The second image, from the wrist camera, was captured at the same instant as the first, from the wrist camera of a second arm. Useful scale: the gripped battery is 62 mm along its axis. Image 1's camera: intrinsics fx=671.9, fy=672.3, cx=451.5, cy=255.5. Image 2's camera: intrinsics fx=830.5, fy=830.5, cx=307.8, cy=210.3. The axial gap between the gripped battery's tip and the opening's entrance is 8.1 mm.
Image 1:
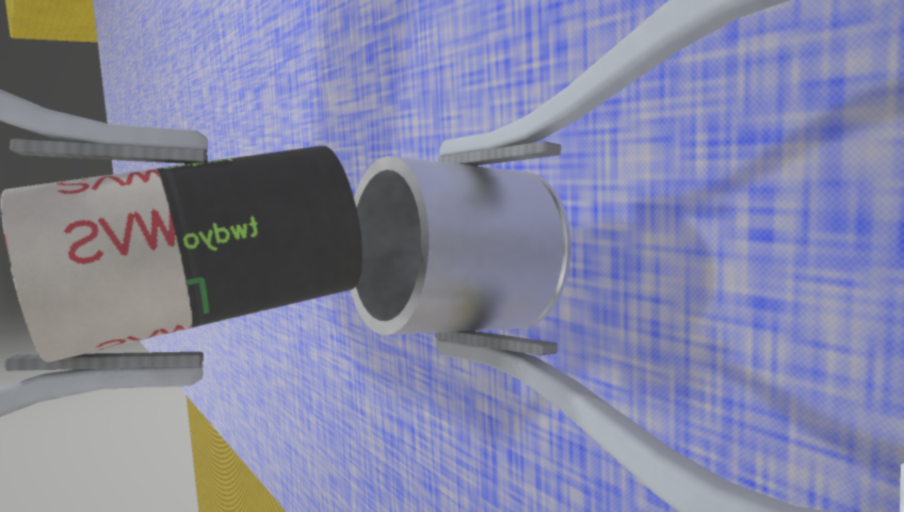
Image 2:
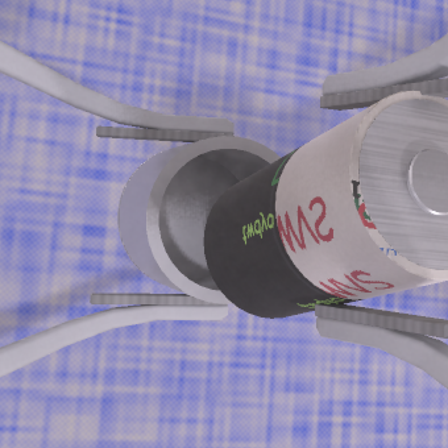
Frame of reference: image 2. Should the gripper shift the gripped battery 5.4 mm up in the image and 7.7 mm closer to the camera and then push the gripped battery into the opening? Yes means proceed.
No. Swing the gripped battery's tail end 14° down in the image and 6° closer to the camera, pivoting on its tip. Then make that move, and push it straight in.
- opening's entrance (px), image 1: [382, 245]
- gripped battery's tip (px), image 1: [336, 218]
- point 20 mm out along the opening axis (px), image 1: [296, 242]
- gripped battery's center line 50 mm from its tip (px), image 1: [90, 264]
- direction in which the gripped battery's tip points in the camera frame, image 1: [0.88, -0.20, 0.42]
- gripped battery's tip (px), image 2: [269, 247]
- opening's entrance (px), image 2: [229, 220]
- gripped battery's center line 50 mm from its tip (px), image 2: [395, 197]
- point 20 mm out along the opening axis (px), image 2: [257, 221]
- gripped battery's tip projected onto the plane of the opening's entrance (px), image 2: [258, 245]
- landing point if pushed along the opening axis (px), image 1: [369, 220]
